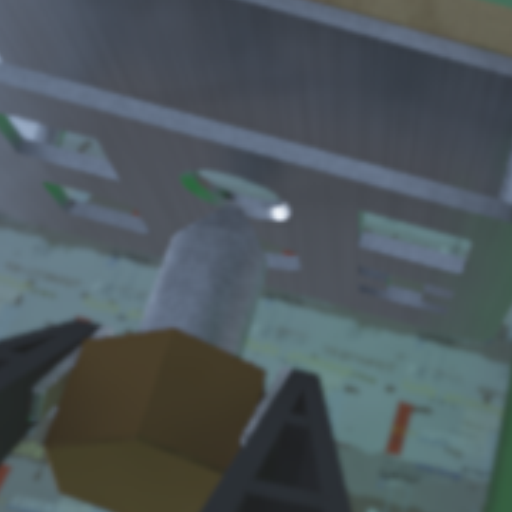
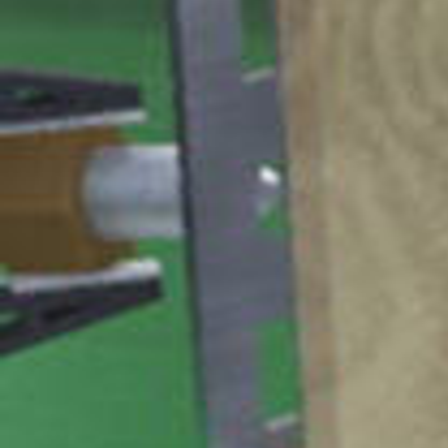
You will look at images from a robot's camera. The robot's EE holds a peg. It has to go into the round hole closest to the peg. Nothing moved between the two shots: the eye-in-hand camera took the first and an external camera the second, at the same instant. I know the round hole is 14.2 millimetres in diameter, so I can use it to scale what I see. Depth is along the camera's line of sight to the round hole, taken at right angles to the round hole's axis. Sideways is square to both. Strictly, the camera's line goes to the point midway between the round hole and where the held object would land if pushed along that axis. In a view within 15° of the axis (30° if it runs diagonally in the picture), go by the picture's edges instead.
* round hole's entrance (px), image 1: x=235, y=195
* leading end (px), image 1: x=234, y=212
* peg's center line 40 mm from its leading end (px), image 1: x=154, y=455
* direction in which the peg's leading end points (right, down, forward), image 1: [0.08, -0.77, 0.64]
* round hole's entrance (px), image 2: x=277, y=192
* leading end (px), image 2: x=278, y=189
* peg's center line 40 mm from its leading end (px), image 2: x=39, y=195
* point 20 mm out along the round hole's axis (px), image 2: x=182, y=174
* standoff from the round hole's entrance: 1.9 mm
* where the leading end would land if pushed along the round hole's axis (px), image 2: x=287, y=191
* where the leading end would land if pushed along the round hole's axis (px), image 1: x=238, y=201

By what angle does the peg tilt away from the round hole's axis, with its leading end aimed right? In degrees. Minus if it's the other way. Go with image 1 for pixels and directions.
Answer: -1

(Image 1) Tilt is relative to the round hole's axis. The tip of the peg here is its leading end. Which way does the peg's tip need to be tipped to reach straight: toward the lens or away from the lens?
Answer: Toward the lens, by 21°.

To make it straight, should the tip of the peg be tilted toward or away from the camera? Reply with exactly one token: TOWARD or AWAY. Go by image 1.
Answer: TOWARD

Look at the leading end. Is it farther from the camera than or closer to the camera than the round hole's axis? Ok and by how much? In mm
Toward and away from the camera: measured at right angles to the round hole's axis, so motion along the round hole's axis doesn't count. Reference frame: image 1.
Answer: farther, 2.0 mm

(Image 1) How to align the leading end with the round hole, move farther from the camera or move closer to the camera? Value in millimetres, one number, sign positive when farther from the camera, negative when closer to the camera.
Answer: -2.0
